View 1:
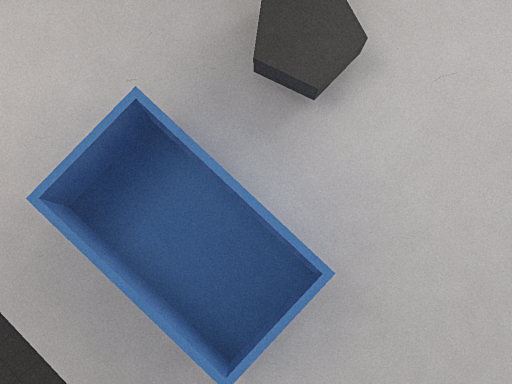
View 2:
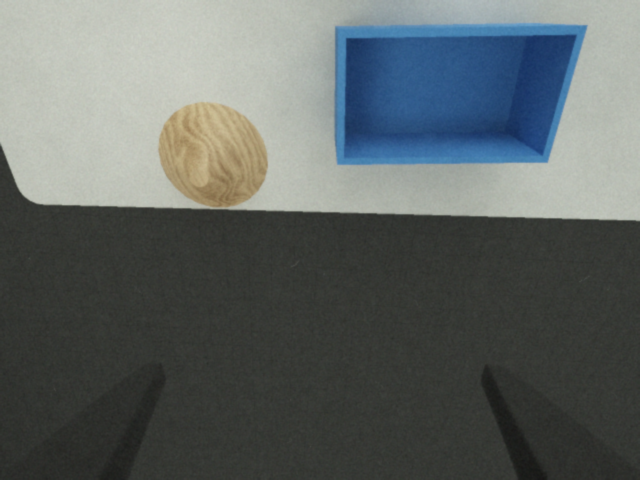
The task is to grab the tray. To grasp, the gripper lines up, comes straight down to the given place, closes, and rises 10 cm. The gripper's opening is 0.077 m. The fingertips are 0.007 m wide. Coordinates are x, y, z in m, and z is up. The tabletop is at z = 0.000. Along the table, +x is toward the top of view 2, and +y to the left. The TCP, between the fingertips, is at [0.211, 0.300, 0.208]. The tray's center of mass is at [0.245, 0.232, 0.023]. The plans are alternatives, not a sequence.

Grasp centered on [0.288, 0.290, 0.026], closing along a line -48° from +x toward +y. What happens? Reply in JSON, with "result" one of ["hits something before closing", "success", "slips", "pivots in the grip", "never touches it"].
{"result": "slips"}

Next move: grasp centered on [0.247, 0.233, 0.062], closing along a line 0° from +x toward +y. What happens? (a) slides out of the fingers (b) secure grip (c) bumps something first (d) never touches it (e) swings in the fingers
d

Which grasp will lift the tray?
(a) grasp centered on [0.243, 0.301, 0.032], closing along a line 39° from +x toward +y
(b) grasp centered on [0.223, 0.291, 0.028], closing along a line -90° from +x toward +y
(b)

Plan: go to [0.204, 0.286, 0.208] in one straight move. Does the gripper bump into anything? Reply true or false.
false

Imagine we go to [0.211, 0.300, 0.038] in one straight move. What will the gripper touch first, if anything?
The tray

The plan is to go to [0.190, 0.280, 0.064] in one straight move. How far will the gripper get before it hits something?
All the way
